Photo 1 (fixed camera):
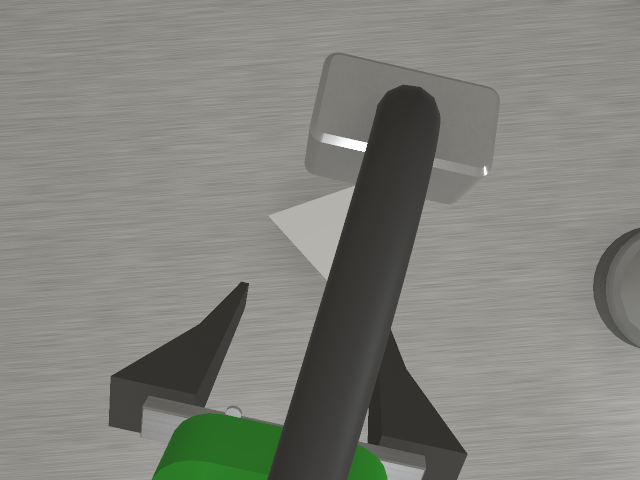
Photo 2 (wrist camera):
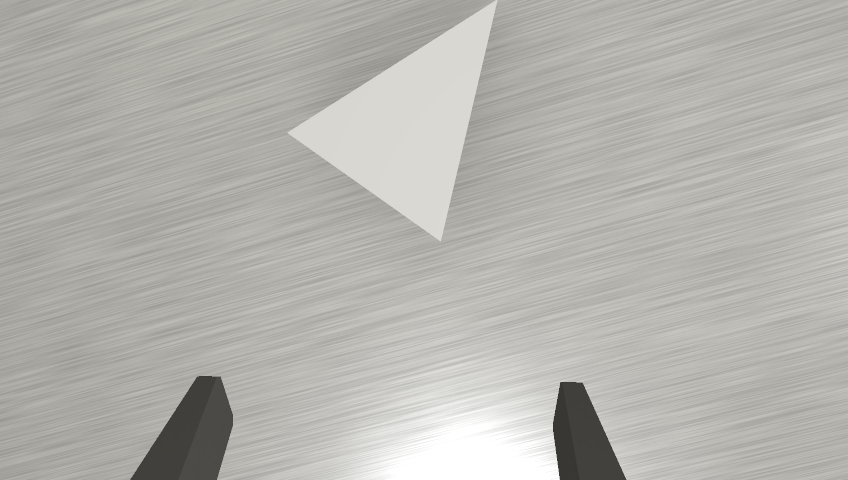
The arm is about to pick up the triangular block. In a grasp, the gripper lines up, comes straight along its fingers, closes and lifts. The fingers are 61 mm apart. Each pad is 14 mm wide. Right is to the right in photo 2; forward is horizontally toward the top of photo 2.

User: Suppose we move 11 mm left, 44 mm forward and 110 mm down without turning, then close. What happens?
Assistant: It's held firmly, and lifts cleanly.

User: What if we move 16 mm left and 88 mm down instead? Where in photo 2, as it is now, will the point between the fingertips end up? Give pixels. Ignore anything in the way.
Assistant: (362, 267)

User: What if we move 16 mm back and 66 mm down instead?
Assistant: (410, 342)

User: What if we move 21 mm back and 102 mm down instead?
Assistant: (416, 314)

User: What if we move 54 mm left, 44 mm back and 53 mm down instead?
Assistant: (218, 450)

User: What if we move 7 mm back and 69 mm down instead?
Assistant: (411, 310)

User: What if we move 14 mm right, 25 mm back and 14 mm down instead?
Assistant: (464, 477)
